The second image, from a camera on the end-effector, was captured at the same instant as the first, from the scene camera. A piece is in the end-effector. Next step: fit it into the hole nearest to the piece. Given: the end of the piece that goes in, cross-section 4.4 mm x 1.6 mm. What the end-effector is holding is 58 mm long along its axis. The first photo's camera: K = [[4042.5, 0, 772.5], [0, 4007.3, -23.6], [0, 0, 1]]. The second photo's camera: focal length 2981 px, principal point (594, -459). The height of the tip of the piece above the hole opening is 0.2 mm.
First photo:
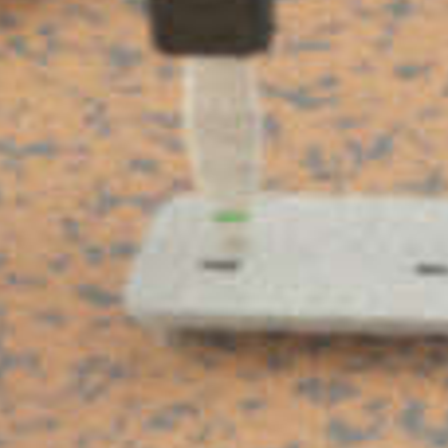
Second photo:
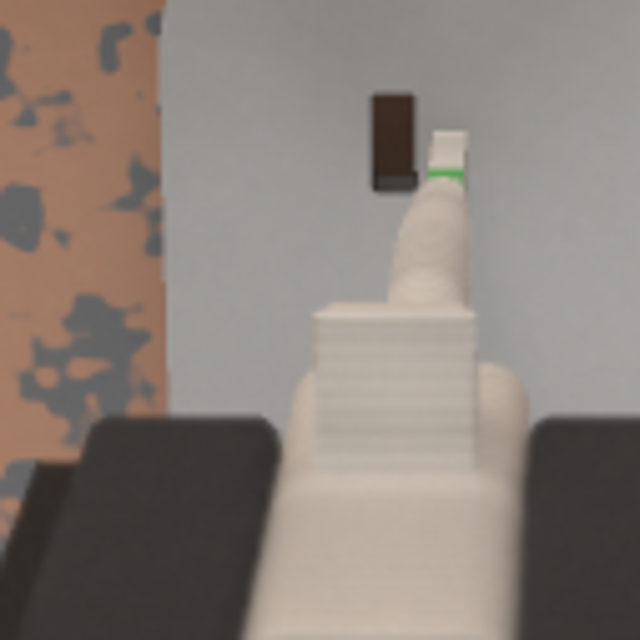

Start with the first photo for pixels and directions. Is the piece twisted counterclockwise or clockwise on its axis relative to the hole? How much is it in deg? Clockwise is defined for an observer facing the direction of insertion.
0°
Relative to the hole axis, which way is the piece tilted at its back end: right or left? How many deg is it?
0°
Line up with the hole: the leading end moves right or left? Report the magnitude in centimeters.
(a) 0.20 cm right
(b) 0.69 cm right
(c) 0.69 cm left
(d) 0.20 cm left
d
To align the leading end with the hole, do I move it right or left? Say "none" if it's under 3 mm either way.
none
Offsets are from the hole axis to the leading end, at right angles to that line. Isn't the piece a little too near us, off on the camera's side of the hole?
No
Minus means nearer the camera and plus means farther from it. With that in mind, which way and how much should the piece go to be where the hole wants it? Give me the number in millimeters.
-2.3 mm
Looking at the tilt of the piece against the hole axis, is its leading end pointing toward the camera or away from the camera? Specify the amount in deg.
0°
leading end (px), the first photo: (235, 252)
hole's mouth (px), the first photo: (220, 265)
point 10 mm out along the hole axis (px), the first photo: (213, 195)
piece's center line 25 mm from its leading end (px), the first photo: (219, 75)
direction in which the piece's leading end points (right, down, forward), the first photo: [0.01, 0.89, 0.46]
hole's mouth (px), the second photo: (393, 143)
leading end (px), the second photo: (451, 172)
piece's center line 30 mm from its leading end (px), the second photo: (412, 493)
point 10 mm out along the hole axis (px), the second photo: (378, 232)
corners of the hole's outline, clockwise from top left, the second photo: (369, 93), (416, 93), (417, 193), (370, 193)
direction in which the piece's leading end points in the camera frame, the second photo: [0.00, -0.19, 0.98]
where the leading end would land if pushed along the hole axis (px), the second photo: (451, 171)
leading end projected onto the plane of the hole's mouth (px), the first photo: (235, 253)
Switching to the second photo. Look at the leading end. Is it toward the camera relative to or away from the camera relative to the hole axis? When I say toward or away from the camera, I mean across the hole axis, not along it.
away
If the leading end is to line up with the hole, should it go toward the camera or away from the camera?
toward
